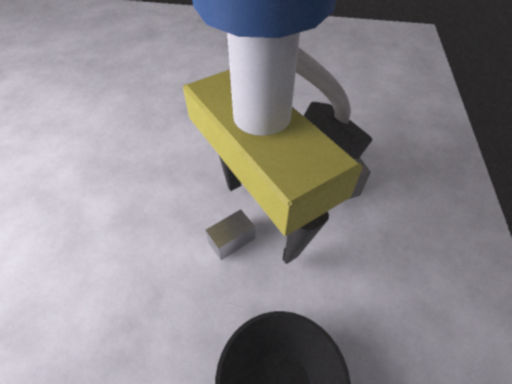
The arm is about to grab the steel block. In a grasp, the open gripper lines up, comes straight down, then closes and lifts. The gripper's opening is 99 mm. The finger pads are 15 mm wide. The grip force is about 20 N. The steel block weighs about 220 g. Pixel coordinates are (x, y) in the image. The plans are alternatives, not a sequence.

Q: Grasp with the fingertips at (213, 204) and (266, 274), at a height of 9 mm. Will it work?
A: Yes

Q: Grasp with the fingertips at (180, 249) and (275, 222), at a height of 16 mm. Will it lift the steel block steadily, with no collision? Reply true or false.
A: true

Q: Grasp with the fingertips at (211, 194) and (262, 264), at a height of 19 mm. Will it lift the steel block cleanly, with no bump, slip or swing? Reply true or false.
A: true

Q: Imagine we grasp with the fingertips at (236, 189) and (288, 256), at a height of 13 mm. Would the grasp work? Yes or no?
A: No

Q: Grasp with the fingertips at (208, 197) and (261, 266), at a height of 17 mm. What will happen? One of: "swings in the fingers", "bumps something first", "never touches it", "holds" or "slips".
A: holds

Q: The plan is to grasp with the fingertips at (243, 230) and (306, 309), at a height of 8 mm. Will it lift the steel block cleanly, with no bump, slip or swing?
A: No.
